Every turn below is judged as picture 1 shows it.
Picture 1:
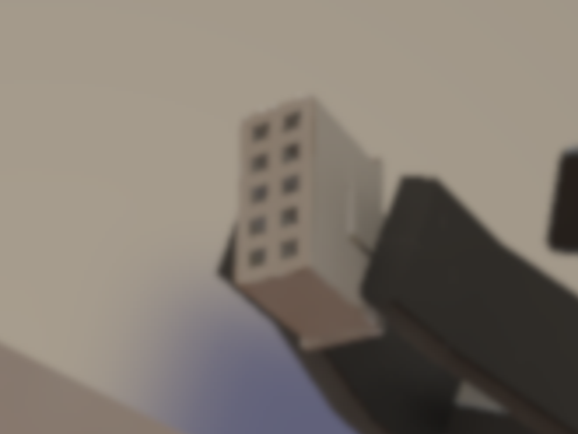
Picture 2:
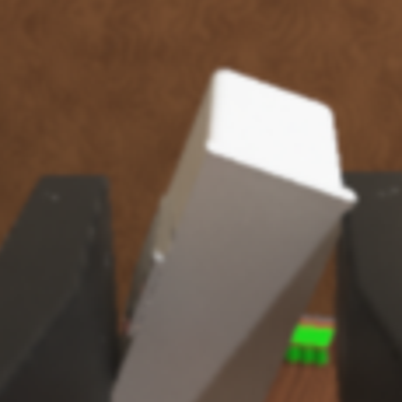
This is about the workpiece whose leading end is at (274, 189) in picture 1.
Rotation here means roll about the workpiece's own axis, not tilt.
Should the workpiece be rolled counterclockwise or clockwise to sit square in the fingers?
Clockwise
